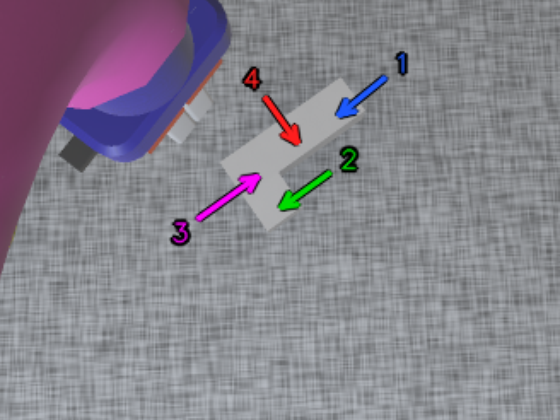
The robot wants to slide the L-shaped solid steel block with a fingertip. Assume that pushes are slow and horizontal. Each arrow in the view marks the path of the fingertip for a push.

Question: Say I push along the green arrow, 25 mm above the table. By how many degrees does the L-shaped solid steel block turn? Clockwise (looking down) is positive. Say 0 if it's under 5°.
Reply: 20
